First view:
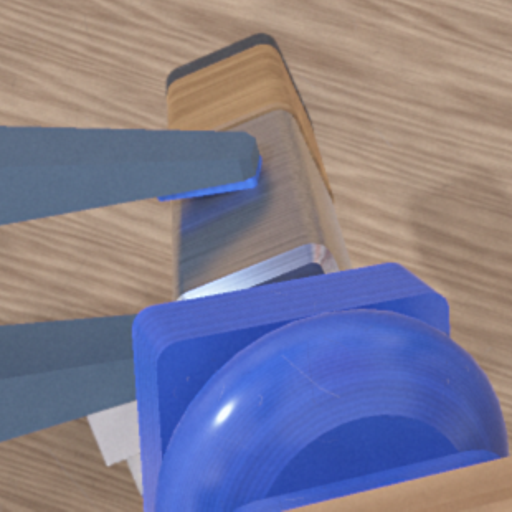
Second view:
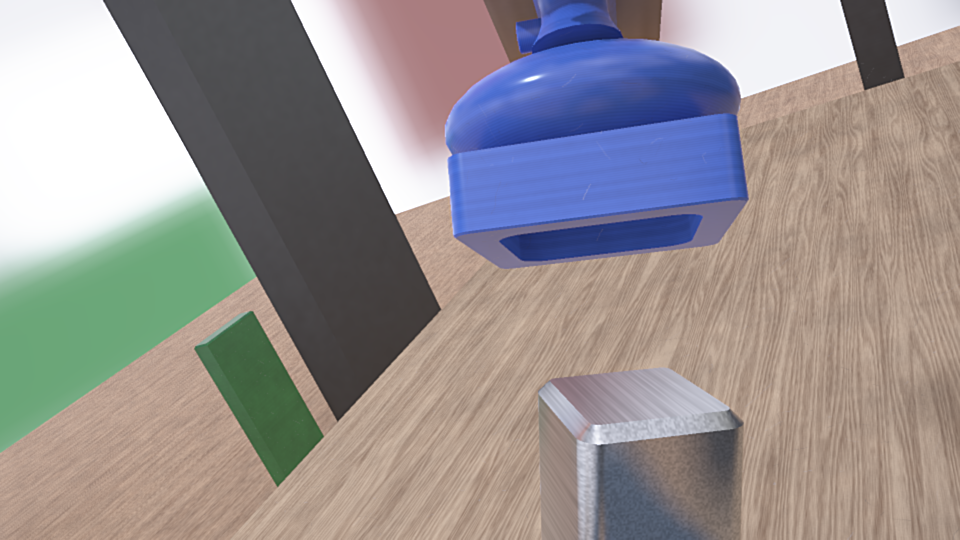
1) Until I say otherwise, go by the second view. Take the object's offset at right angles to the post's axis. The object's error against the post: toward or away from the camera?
Toward

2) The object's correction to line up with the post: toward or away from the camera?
Away

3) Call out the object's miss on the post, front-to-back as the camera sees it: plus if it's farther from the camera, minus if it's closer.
-2.1 mm

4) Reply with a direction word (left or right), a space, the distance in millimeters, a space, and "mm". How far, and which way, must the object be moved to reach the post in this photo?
right 4.7 mm

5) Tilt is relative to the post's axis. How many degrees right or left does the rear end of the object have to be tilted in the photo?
6° right.

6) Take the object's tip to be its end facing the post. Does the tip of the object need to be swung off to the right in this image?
No.

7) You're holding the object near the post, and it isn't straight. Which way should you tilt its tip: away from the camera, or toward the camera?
away

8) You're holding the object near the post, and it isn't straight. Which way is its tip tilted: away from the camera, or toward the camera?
toward
